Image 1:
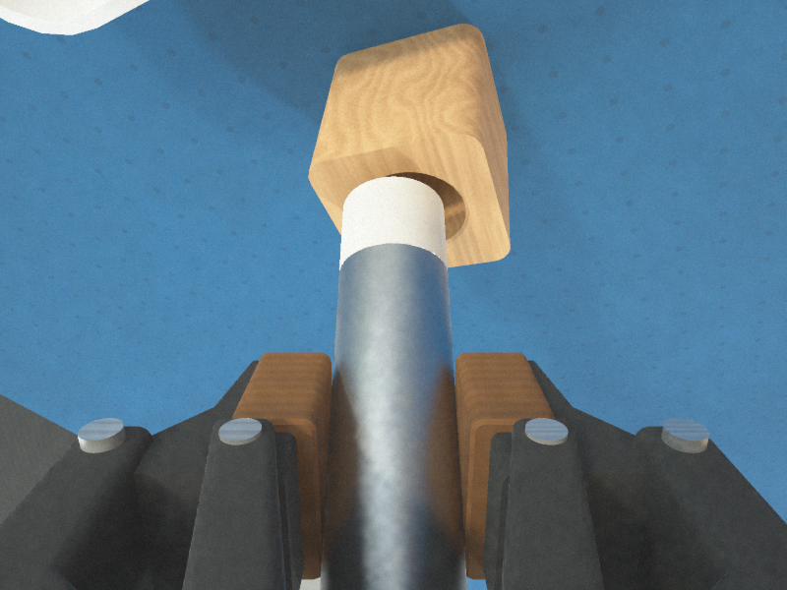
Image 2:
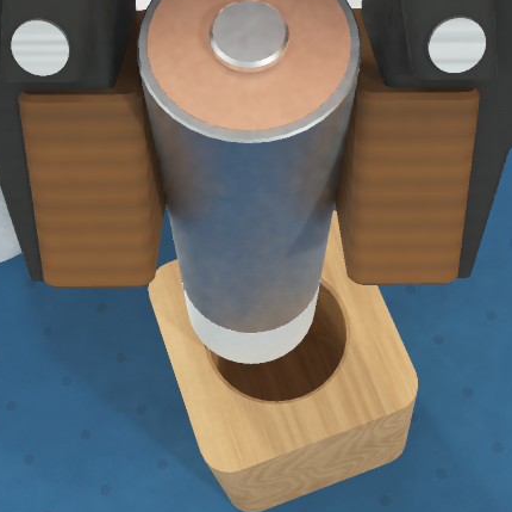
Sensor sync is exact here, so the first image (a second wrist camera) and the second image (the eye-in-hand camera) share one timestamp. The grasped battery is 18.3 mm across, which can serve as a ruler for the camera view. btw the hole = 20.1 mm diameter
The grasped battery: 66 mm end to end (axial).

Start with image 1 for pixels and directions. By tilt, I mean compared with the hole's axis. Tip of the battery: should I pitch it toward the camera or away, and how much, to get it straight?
Away, 2°
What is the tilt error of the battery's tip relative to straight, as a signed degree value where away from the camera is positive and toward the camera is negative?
-2°
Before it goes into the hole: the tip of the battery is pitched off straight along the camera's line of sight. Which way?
Toward the lens
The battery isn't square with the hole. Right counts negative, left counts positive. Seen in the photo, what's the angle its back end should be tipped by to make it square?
5°
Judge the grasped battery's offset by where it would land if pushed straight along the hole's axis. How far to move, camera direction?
3.4 mm away from the camera.
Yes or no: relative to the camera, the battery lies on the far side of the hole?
No
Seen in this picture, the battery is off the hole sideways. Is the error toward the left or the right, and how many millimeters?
Toward the left, 3.6 mm
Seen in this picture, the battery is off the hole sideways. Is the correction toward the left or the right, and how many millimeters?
Toward the right, 3.6 mm
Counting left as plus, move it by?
-3.6 mm
